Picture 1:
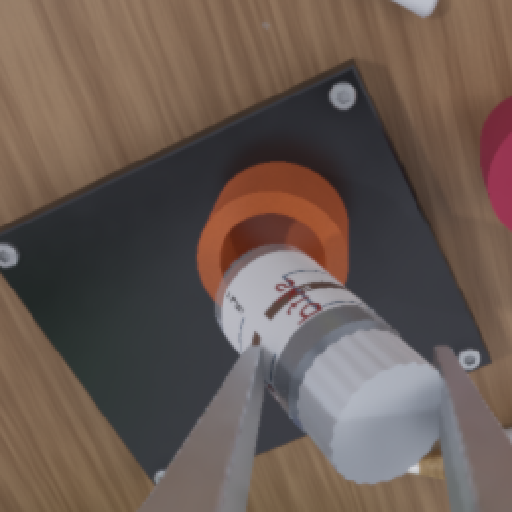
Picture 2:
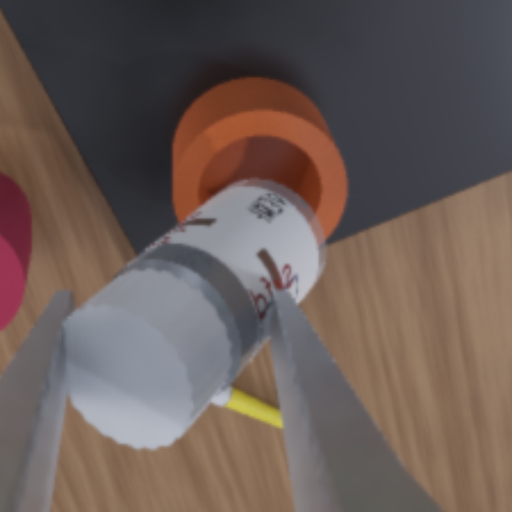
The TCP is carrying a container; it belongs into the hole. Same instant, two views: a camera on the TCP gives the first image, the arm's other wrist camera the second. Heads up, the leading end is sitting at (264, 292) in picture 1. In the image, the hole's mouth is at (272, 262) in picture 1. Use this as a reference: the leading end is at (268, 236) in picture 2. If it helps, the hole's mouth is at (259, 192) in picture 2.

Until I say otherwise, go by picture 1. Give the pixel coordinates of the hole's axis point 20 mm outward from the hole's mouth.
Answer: (264, 302)
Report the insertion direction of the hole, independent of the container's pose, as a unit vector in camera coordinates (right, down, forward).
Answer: [0.00, -0.40, 0.92]
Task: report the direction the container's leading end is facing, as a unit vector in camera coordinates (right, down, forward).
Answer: [-0.49, -0.37, 0.79]
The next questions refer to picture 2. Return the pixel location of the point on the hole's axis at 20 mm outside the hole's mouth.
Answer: (269, 237)
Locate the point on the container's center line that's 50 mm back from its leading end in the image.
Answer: (128, 371)
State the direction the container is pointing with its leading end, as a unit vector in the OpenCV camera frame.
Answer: [0.49, -0.33, 0.81]
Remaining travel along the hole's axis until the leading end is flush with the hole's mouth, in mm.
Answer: 17 mm
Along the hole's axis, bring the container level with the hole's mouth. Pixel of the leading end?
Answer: (260, 197)
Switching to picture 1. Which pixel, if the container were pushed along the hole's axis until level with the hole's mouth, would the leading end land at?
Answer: (271, 258)
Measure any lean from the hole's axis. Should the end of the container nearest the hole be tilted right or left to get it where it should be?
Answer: right
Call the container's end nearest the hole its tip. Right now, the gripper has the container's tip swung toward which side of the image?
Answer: Left
